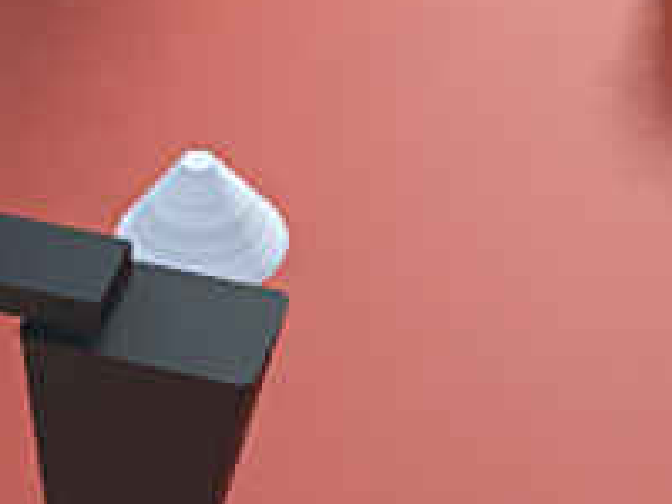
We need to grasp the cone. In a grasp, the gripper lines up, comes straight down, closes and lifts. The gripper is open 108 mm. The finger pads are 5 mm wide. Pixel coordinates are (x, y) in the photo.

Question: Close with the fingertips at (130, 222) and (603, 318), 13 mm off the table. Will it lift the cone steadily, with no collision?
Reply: No.
